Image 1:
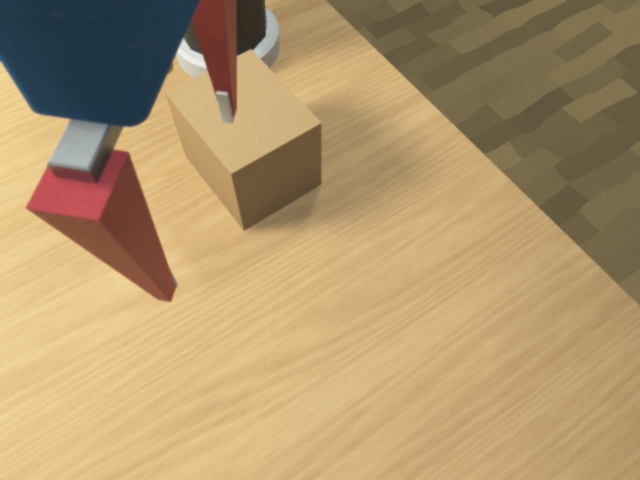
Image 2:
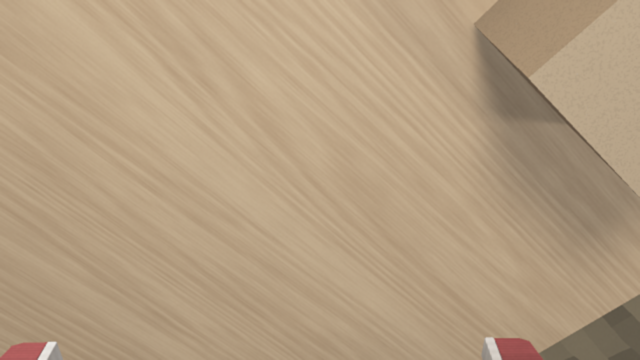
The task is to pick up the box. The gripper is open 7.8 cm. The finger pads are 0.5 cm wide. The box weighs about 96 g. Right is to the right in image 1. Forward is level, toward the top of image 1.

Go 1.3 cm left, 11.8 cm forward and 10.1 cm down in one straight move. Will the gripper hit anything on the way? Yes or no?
Yes
